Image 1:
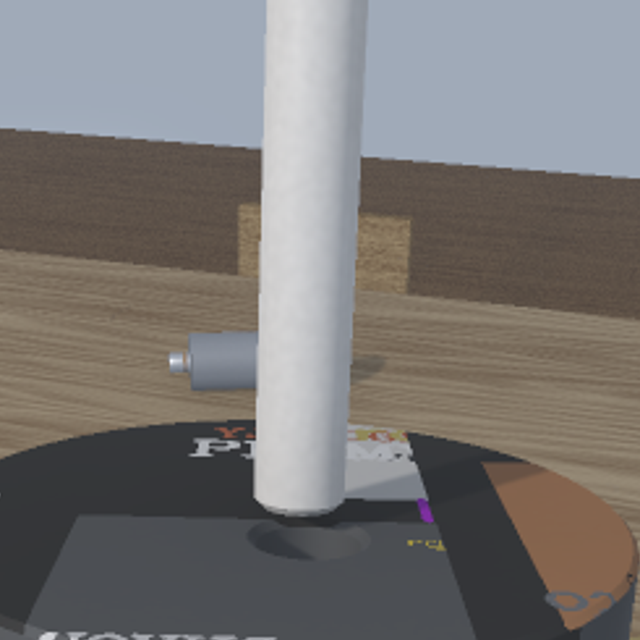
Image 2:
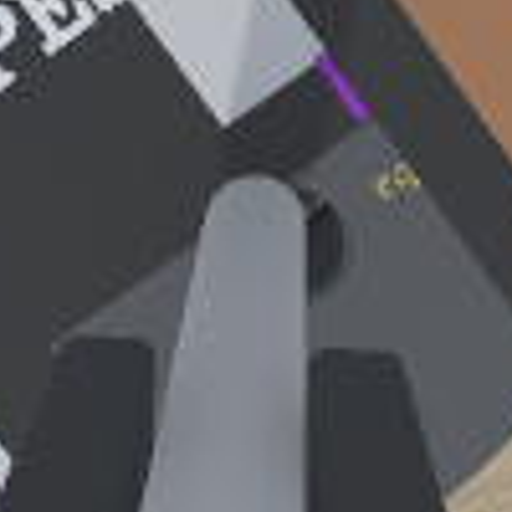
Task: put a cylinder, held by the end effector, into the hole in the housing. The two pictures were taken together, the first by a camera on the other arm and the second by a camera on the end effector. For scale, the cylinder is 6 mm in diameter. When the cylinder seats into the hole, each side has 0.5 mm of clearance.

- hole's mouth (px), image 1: (308, 537)
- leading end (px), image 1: (298, 505)
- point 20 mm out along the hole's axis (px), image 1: (319, 221)
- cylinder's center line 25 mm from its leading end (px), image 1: (313, 107)
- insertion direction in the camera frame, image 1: [-0.02, 0.94, 0.34]
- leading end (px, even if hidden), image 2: (255, 223)
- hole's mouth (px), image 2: (287, 243)
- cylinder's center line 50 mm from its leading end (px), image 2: (228, 470)
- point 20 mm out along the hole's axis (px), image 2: (290, 332)
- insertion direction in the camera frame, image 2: [0.01, -0.17, 0.98]
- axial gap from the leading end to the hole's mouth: 1.4 mm
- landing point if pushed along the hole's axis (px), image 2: (255, 218)
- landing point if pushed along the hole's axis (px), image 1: (298, 524)

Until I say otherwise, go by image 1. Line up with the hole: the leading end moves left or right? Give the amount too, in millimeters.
right, 0.7 mm

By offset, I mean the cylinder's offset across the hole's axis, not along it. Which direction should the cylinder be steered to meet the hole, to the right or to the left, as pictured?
It should be steered to the right.

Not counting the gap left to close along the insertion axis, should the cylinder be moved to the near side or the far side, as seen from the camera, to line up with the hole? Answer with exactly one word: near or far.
near

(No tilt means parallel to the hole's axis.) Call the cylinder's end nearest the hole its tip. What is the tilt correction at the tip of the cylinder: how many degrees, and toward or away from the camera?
2° away from the camera

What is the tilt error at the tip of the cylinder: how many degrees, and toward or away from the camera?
2° toward the camera

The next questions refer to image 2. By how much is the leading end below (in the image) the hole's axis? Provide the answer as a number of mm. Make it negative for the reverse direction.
-1.6

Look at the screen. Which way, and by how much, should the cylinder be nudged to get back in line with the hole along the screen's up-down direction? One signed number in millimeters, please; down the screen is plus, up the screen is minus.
+1.6 mm
